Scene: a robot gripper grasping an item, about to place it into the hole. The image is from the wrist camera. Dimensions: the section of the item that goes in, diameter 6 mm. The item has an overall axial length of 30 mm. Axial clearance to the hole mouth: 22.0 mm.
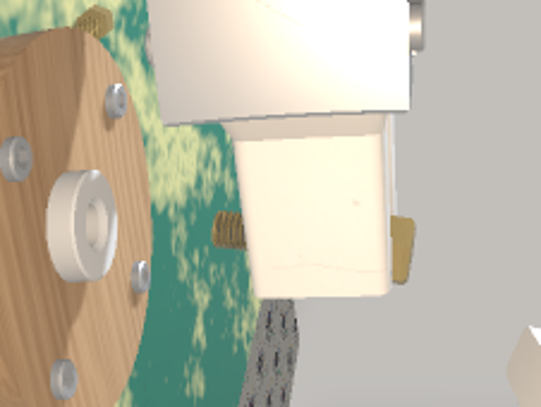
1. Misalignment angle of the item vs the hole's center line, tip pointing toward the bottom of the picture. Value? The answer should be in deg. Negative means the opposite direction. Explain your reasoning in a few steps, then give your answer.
Tip at [217, 228]
20 mm back along its center line: [346, 243]
If it were straight, that would be at [347, 226]
The difference has a component of 17.4 px toward the bottom of the picture
At about 6.67 px/mm, that's 17.4 / 6.67 = 2.6 mm
Its back end leans asin(2.6 / 20) = 7° that way, so its tip points toward the top of the picture
Answer: -7
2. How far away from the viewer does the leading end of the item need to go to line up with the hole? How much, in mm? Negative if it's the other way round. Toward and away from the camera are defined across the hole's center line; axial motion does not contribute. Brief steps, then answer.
Tip at [217, 228], hole at [97, 225]
Gap along the axis ≈ 22.0 mm
Pushed straight in, it lands at [86, 235]
Its miss has a component of 10.7 px toward the viewer
Scale that way ≈ 2.5 px/mm
Offset = 10.7 / 2.5 = 4.3 mm
Answer: +4.3
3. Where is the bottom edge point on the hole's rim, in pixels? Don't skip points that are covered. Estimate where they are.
[97, 246]
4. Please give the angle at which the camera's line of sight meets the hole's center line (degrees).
66
